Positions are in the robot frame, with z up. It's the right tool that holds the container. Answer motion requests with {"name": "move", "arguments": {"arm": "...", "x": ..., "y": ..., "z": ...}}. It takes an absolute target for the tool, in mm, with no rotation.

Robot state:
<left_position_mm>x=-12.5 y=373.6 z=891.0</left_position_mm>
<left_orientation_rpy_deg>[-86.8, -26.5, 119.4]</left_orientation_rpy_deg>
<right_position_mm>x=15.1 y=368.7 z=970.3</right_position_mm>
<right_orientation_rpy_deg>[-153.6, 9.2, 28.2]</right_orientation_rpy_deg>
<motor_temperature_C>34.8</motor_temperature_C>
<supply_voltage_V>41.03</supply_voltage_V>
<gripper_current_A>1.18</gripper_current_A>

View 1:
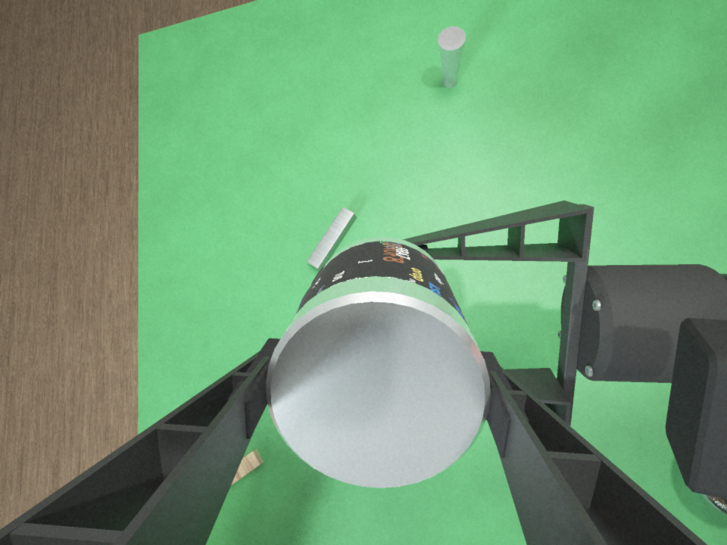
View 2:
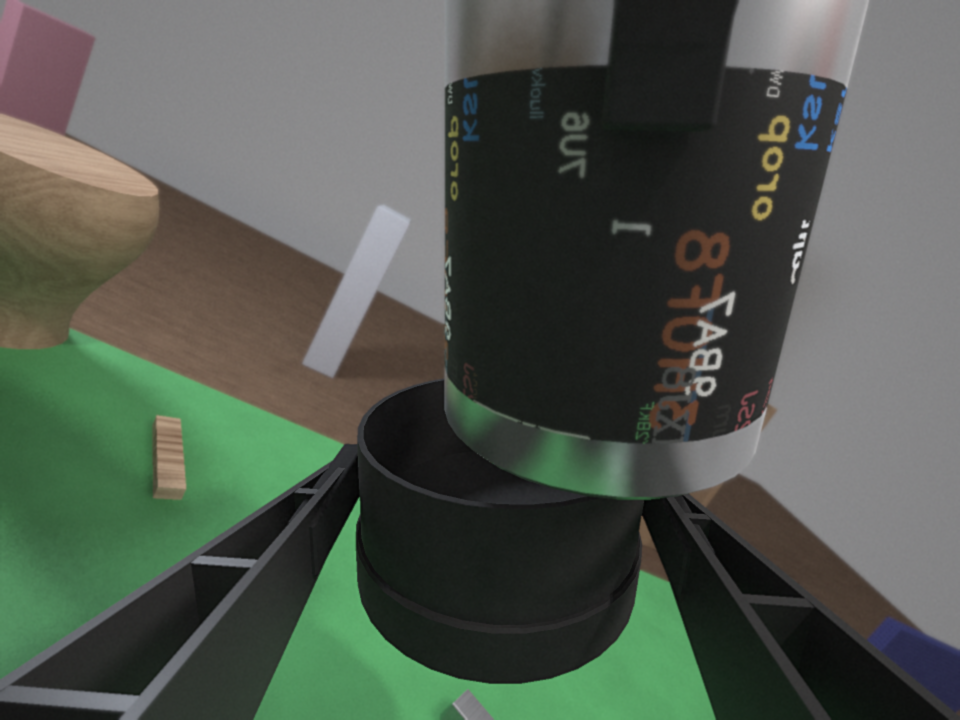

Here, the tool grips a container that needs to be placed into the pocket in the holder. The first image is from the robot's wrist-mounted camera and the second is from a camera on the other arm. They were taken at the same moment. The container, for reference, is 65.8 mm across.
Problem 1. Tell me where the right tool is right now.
x=15.1 y=368.7 z=970.3
